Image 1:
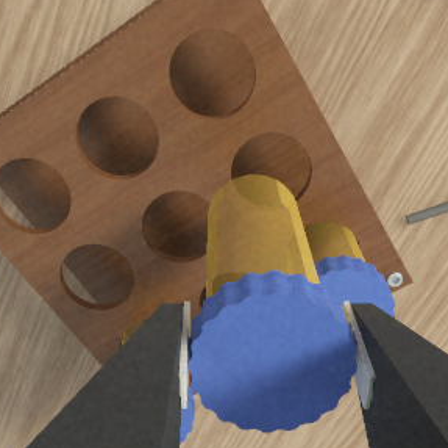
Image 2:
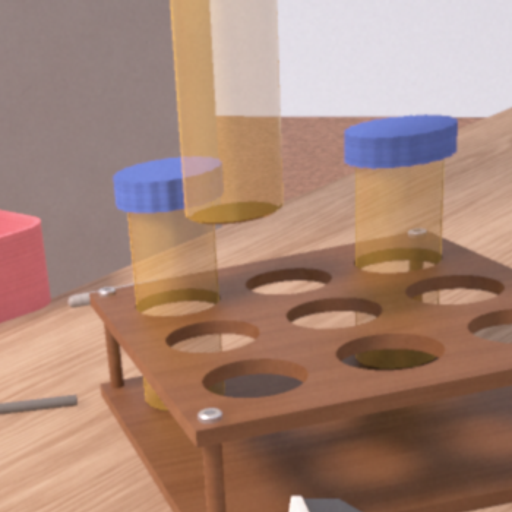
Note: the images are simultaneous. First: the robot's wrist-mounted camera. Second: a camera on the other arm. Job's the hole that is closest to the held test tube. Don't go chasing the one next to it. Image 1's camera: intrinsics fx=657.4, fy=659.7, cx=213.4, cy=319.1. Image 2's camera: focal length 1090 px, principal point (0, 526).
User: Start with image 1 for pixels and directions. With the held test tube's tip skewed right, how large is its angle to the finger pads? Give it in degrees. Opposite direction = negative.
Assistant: 0
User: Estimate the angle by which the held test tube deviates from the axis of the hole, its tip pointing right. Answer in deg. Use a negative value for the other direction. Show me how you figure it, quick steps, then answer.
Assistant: Tip at (252, 217)
50 mm back along its center line: (263, 298)
If it were straight, that would be at (263, 298)
The difference has a component of 0.0 px right
At about 4.22 px/mm, that's 0.0 / 4.22 = 0.0 mm
Its back end leans asin(0.0 / 50) = 0° that way
Final answer: 0
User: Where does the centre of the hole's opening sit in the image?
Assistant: (271, 172)
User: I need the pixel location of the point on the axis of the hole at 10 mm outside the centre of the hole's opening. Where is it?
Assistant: (273, 182)
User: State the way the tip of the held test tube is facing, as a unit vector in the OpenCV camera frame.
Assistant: [0.00, -0.52, 0.86]
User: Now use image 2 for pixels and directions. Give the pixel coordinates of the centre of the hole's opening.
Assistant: (212, 335)
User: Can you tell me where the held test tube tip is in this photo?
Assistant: (234, 212)
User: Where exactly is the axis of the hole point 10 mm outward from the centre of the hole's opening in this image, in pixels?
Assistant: (210, 304)
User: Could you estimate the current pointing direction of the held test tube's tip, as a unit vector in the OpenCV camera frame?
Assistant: [0.15, 0.87, 0.47]
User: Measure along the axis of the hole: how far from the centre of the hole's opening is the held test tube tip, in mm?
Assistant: 36.5 mm
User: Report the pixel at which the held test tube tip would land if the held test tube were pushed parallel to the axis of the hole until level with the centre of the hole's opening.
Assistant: (240, 334)
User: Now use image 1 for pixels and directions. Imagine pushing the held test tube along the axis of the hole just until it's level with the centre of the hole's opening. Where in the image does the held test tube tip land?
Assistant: (247, 176)
